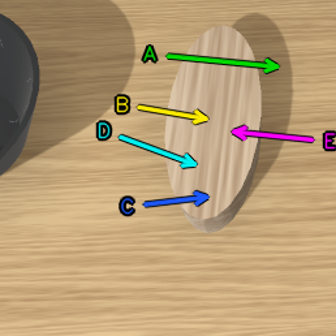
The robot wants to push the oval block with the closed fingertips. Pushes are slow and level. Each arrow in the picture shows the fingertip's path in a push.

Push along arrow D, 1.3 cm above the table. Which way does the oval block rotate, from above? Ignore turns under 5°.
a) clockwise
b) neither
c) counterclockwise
c
